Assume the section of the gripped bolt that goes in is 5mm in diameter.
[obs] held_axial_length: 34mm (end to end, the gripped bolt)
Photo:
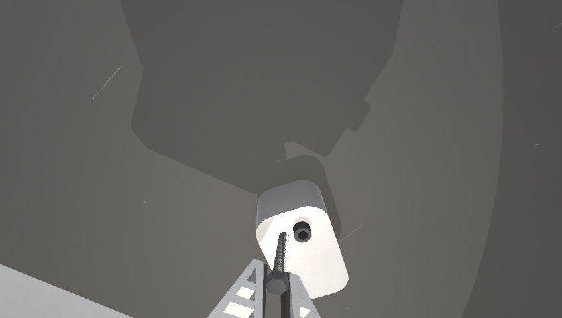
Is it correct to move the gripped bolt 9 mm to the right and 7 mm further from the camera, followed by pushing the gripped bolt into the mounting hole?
Not yet. Swing the gripped bolt's back end 7° to the right and 7° further from the camera, pivoting on its leading end. Then make that move, and guide it straight in.
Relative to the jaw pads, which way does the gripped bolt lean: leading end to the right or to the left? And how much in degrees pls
10° right
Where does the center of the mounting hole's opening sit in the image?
[302, 235]
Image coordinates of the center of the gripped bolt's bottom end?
[284, 235]
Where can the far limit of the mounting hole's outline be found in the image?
[303, 239]
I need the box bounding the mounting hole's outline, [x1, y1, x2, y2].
[297, 231, 308, 239]
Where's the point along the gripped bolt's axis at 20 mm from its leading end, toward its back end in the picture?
[280, 262]
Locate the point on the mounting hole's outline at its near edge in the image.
[302, 231]
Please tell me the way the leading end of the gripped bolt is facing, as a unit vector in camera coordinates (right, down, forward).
[0.10, -0.31, 0.95]
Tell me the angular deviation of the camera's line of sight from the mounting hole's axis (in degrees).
40
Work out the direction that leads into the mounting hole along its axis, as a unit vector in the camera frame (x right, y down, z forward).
[-0.04, -0.41, 0.91]
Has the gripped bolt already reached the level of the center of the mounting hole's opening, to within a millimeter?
No
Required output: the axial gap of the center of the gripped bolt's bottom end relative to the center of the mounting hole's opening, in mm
7
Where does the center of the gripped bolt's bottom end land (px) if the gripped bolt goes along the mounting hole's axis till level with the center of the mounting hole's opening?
[283, 227]
